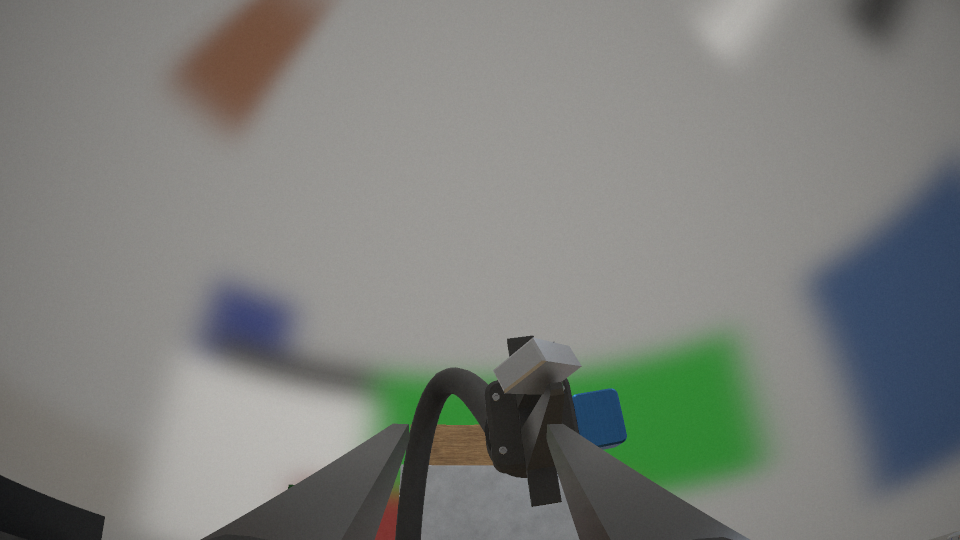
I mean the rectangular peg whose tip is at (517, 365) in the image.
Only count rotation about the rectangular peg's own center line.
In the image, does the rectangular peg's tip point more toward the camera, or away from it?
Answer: Toward

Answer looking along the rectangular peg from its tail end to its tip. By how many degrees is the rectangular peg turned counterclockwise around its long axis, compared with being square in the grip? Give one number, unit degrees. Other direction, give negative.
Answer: -17.4
